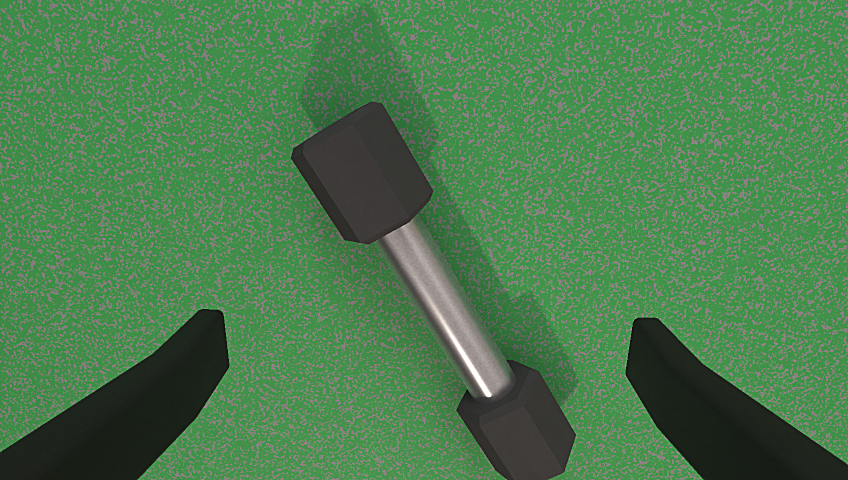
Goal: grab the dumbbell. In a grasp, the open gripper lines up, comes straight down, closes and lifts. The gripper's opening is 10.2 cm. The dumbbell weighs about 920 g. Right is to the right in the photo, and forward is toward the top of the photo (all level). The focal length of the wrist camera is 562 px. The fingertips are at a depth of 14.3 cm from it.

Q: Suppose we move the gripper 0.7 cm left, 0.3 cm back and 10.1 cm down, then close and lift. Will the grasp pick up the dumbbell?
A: No
